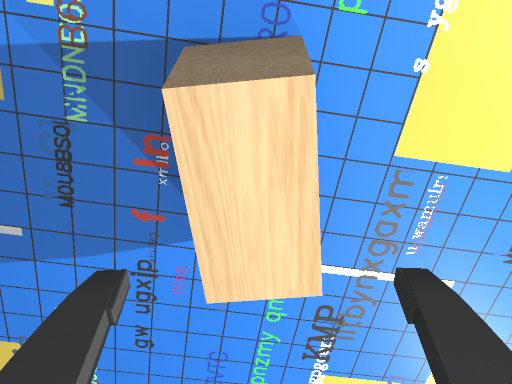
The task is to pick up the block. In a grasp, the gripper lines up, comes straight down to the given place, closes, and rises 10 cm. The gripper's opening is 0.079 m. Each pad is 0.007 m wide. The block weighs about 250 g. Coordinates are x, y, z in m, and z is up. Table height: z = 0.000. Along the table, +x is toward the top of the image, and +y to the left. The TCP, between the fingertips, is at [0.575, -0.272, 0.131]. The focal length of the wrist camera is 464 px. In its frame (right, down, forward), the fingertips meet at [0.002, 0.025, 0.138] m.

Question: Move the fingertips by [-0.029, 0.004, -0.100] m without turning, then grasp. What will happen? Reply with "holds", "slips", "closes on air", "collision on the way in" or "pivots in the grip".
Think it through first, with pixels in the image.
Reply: Open fingertips: [176, 188] and [329, 187]
Their height above the table: 0.031 m
Way in: clear.
The fingers overlap it by 0.033 m from their tips.
Width at the pads: 0.058 m
Once gripped, the pads press on it about 5° from head-on.
Weight: about 250 g
Center of mass: [253, 171], 0.011 m horizontally from the middle of where it's gripped
The pads can hold that.
Answer: holds

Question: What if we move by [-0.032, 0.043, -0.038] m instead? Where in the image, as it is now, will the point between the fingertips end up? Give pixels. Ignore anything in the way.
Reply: [153, 273]
